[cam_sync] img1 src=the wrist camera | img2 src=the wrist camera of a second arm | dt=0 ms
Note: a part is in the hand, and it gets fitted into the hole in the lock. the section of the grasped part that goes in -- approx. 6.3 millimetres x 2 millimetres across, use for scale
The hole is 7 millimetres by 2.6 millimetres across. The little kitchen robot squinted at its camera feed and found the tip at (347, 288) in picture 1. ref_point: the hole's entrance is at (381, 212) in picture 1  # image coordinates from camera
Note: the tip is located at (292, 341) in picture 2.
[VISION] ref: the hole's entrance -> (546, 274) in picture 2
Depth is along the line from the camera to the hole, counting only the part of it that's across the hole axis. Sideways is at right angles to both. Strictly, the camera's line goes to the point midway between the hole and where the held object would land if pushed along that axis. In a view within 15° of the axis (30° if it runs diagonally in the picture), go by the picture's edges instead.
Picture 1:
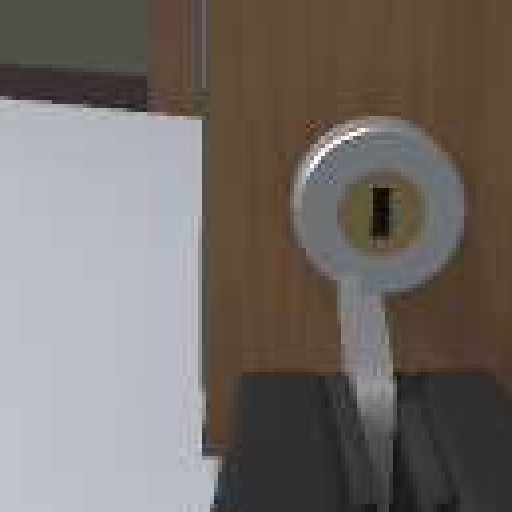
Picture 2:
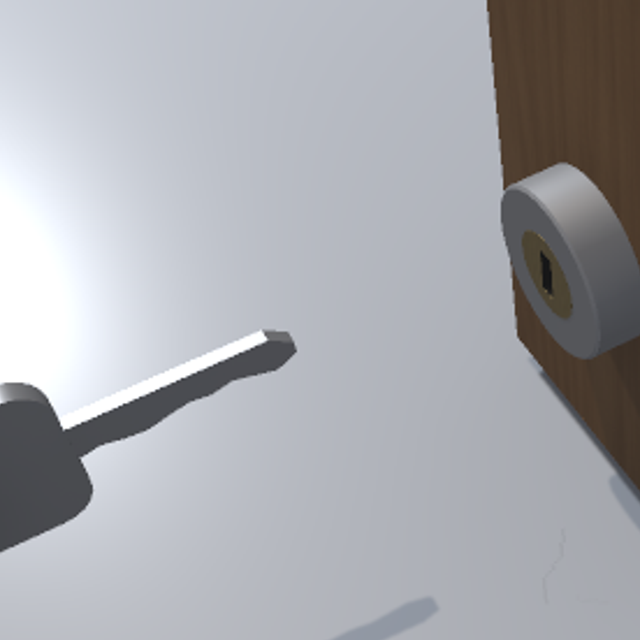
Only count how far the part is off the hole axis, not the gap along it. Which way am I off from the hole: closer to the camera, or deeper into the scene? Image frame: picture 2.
Deeper into the scene.
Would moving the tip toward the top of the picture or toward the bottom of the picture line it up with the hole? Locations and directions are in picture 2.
Down
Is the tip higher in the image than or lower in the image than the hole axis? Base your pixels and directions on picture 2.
Higher
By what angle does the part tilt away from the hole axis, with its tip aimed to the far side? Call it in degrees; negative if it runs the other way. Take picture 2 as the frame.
-4
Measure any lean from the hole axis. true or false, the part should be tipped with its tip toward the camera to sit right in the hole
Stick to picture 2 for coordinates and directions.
false
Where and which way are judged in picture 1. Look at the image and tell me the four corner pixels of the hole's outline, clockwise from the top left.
(373, 188), (392, 188), (390, 237), (371, 237)
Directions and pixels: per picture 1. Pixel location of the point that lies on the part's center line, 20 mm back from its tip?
(354, 357)
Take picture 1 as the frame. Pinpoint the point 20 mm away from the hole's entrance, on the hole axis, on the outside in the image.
(400, 255)
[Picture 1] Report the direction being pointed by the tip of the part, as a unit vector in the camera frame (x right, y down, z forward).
[0.06, -0.27, 0.96]
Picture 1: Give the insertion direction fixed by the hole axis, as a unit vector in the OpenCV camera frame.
[0.00, -0.23, 0.97]
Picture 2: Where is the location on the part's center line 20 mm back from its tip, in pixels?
(141, 408)
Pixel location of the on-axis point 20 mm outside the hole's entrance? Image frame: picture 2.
(408, 340)
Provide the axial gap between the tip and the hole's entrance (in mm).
32.2
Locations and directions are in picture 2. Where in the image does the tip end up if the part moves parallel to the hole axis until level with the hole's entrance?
(515, 238)
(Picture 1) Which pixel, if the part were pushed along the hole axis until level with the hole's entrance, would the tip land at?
(325, 214)
